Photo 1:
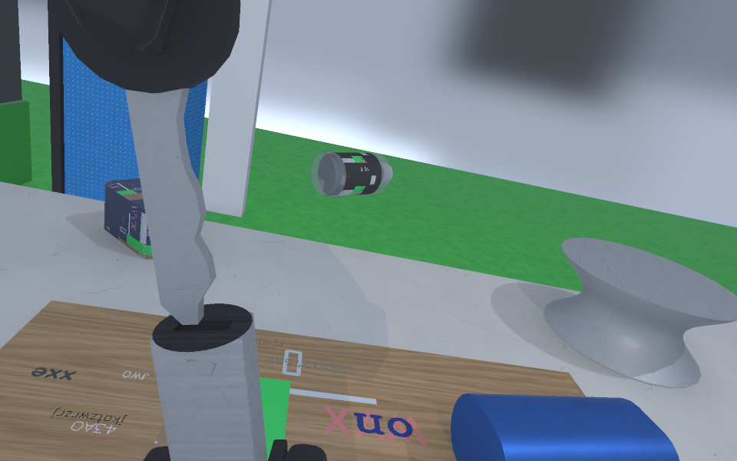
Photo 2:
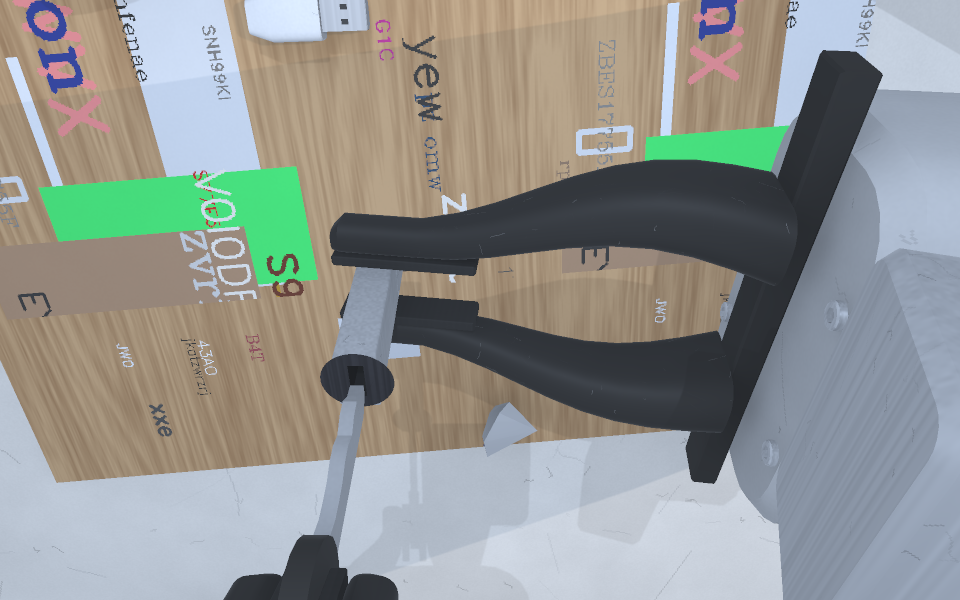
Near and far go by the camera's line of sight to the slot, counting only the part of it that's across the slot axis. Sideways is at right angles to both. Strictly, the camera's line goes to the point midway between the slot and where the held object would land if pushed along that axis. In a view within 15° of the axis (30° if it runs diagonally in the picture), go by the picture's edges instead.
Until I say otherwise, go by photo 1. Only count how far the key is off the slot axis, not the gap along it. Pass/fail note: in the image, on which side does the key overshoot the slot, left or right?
Left
